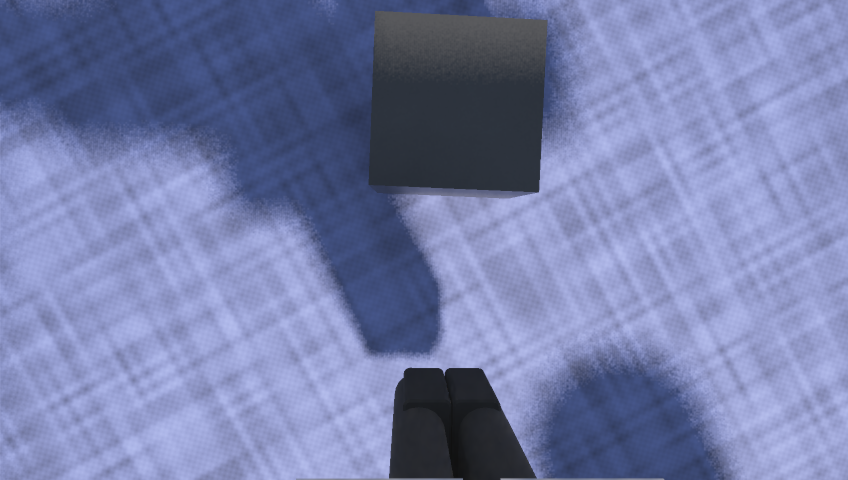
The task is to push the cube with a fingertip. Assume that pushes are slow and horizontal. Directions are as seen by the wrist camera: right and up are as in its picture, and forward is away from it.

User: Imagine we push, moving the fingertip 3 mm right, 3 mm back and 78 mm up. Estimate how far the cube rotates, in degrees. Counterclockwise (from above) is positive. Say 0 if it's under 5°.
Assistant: 0

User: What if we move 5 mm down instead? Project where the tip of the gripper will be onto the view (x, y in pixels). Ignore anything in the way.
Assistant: (443, 441)

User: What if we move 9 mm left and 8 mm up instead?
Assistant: (409, 388)
